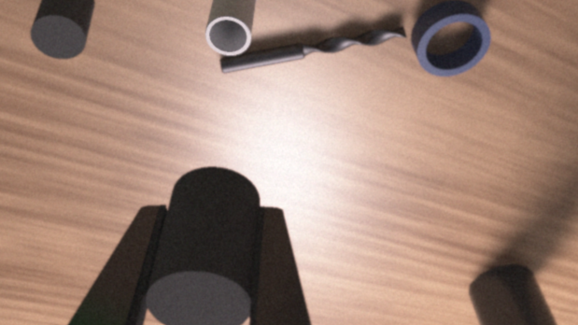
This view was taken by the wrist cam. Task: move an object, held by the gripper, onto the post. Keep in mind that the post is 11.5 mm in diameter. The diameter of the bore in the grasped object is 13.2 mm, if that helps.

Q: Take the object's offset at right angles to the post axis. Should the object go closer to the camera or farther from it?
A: Closer

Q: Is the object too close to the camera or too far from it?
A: Too far

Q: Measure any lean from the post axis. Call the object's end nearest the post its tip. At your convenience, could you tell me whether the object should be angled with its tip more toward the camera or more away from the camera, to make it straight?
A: Toward

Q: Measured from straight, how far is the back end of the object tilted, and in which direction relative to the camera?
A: 2.8°, toward the camera

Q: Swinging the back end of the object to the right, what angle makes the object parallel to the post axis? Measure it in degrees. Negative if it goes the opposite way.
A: 0.4

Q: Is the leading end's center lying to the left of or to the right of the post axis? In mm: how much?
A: 3 mm right

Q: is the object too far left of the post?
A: no

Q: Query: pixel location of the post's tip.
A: (228, 36)

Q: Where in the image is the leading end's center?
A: (216, 198)

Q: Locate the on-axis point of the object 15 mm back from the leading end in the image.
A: (207, 256)

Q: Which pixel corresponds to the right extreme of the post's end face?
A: (250, 40)

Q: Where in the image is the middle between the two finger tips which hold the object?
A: (213, 212)

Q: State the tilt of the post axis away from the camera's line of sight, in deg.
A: 32.6

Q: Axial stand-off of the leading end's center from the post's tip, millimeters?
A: 47 mm

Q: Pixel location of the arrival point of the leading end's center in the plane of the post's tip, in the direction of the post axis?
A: (236, 65)
